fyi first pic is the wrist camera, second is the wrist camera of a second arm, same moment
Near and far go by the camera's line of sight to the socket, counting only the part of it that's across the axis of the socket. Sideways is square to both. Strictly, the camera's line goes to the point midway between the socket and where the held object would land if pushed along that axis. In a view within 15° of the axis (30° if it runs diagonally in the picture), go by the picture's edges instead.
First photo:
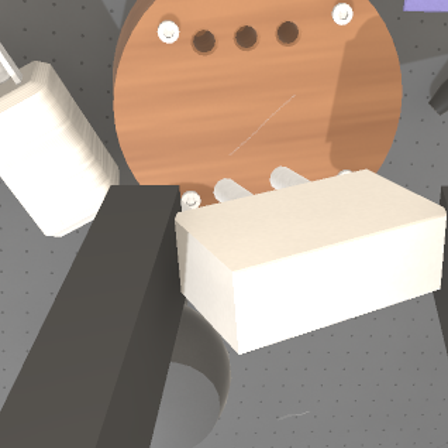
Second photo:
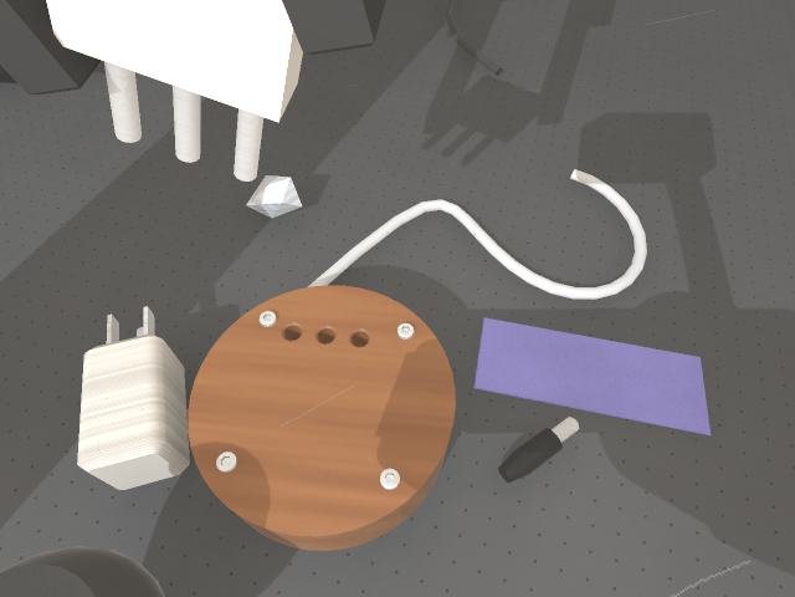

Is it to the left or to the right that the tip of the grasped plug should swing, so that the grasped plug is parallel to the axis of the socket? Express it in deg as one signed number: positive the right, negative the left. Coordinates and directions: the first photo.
17

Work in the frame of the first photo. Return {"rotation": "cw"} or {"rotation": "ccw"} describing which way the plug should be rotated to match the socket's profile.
{"rotation": "ccw"}

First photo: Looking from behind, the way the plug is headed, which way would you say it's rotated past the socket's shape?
Clockwise.

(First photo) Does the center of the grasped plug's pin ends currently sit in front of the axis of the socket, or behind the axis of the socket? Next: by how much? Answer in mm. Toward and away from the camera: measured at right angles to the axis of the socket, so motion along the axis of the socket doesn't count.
behind, 1 mm

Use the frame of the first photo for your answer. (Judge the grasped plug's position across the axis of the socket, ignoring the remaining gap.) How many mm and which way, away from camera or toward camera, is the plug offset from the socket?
1 mm away from the camera.

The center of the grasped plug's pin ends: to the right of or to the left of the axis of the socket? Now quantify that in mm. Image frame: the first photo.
left, 20 mm
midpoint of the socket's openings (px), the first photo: [246, 37]
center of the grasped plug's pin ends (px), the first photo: [225, 190]
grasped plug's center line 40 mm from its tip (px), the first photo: [336, 270]
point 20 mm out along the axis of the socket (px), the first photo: [259, 55]
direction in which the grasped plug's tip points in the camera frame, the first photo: [-0.49, -0.38, 0.78]
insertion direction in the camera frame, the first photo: [-0.21, -0.49, 0.85]
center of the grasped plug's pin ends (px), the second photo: [188, 154]
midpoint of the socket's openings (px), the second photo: [326, 334]
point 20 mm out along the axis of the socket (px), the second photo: [319, 303]
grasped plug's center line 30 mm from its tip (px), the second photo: [185, 11]
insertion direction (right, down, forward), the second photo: [0.00, 0.56, 0.83]
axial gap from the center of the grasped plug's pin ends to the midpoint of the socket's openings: 84 mm
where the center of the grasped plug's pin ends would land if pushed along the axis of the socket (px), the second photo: [269, 348]
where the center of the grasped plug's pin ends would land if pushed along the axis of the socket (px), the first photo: [185, 71]

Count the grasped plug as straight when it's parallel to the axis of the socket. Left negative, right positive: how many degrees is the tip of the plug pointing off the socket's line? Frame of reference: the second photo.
-17°

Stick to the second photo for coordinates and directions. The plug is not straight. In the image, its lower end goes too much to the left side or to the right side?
left
